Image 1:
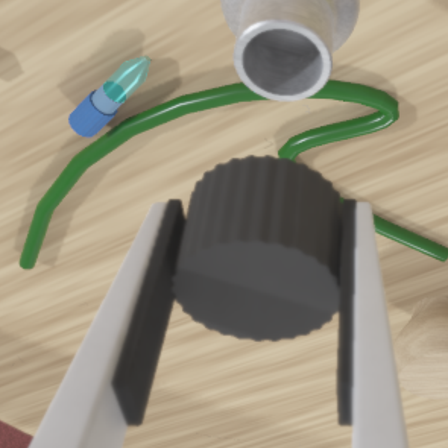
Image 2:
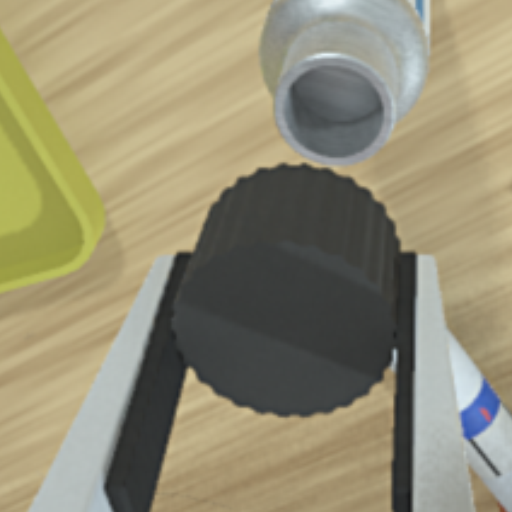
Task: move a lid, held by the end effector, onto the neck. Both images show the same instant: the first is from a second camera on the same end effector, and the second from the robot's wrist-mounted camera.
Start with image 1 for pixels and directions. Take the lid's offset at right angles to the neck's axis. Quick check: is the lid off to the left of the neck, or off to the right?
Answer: It's off to the right.
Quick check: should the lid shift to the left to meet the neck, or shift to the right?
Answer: It should shift to the left.
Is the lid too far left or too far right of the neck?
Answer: right
